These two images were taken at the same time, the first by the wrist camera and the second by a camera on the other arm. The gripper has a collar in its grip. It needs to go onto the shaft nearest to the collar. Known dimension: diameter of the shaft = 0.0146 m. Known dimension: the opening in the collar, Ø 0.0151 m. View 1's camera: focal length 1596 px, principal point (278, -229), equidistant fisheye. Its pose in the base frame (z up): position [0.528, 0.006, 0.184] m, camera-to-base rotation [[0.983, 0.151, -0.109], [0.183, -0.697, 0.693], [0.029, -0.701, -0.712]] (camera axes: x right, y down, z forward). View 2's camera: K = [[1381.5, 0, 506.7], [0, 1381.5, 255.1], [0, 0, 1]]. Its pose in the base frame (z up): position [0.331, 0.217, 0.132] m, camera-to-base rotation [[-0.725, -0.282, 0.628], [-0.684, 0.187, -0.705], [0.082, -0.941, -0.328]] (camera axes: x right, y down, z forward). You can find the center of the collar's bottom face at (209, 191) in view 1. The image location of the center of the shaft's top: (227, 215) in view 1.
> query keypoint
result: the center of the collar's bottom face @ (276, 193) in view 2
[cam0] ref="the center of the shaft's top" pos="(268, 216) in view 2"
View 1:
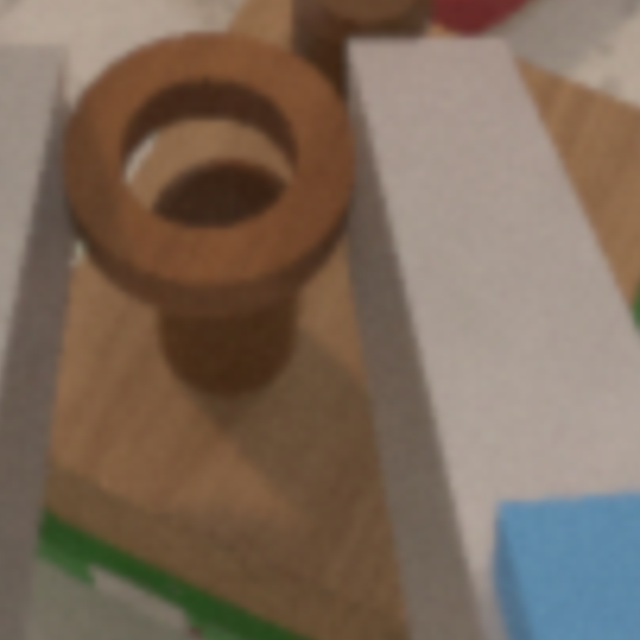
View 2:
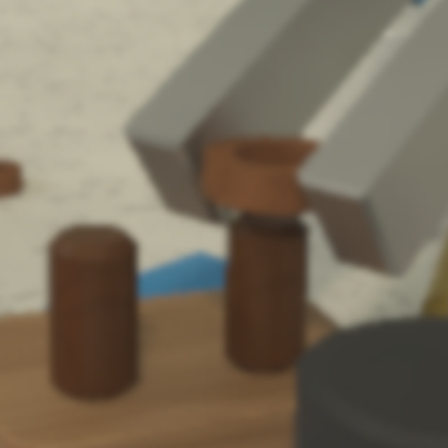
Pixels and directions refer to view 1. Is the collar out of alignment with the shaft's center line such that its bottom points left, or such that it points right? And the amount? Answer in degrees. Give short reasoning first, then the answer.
Bottom at (209, 191)
10 mm back along its center line: (208, 132)
If it were straight, that would be at (208, 132)
The difference has a component of 0.0 px right
At about 12.09 px/mm, that's 0.0 / 12.09 = 0.0 mm
Its upper end leans asin(0.0 / 10) = 0° that way
=> 0 degrees

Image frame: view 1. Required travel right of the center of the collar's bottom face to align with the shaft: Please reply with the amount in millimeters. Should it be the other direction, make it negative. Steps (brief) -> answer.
Bottom at (209, 191), shaft at (227, 215)
Gap along the axis ≈ 4.6 mm
Pushed straight on, it lands at (209, 216)
Its miss has a component of 18.3 px left
Scale that way ≈ 11.09 px/mm
Offset = 18.3 / 11.09 = 1.7 mm
=> 1.7
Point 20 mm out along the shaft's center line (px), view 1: (228, 97)
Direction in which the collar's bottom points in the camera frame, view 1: [-0.03, 0.70, 0.71]
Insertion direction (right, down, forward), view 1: [-0.03, 0.70, 0.71]
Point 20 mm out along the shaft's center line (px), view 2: (271, 104)
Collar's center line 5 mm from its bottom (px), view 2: (277, 165)
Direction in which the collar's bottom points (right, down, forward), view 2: [-0.08, 0.94, 0.33]
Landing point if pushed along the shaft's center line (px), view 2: (276, 218)

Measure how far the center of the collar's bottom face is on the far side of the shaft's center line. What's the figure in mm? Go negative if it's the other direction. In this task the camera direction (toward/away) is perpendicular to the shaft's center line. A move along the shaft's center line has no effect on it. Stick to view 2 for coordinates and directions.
-1.0

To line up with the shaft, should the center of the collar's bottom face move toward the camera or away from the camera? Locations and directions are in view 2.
Away
